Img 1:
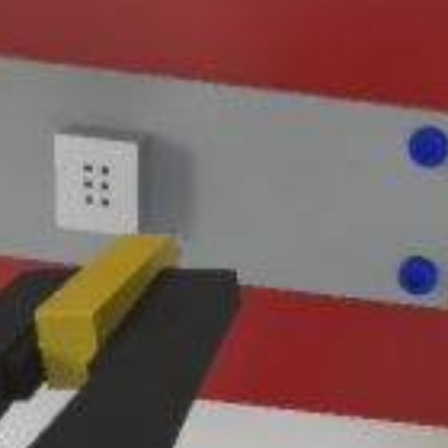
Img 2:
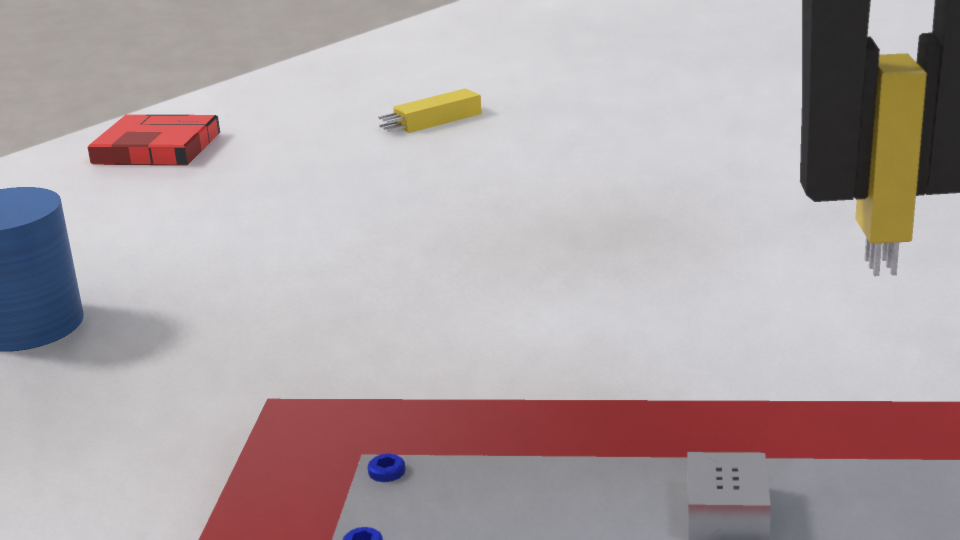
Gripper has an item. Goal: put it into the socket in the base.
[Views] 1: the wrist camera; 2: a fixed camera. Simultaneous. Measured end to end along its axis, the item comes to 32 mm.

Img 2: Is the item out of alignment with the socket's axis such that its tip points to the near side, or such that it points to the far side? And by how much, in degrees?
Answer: 0.0 deg

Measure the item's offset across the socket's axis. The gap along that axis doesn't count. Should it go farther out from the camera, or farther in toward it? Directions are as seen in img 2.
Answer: Farther in toward the camera, 6.0 mm.

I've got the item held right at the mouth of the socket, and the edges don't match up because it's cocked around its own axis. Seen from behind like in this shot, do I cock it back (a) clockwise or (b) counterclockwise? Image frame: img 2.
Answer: a

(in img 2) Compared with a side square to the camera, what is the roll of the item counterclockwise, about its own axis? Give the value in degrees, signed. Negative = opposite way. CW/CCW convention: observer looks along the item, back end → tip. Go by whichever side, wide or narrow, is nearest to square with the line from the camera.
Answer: 16.2

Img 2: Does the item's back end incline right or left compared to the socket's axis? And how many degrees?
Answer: right, 0.9 deg
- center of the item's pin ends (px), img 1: [168, 251]
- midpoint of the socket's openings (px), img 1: [96, 186]
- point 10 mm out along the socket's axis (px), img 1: [70, 204]
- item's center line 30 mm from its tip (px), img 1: [76, 346]
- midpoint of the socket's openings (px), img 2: [727, 477]
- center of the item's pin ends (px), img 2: [880, 267]
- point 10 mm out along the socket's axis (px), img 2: [728, 423]
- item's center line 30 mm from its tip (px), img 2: [895, 73]
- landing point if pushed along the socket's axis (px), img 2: [868, 465]
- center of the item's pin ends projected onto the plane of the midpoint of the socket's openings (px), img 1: [242, 179]
